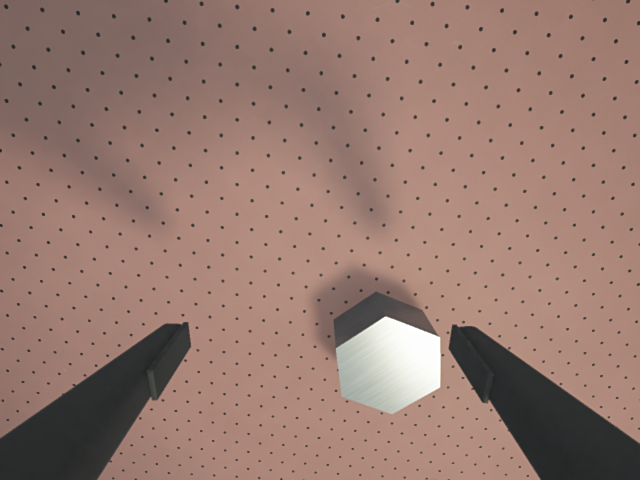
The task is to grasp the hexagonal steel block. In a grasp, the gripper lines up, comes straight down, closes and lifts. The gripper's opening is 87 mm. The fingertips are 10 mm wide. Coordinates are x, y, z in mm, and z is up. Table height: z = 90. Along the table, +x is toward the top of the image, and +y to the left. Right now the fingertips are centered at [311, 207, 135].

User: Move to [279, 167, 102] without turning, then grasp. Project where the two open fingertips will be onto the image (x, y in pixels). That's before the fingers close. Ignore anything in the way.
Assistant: [311, 351] and [498, 352]

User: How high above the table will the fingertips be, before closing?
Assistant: 12 mm

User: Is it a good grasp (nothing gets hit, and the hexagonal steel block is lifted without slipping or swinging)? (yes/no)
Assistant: yes

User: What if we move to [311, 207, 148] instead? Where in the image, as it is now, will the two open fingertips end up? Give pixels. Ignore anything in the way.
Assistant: [173, 358] and [466, 360]

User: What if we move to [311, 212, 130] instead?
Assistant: [182, 324] and [429, 326]

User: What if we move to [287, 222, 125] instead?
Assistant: [166, 371] and [391, 373]

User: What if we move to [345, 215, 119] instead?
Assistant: [173, 222] and [420, 225]

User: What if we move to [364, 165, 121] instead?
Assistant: [315, 166] and [577, 169]

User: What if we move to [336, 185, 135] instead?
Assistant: [249, 260] and [528, 264]
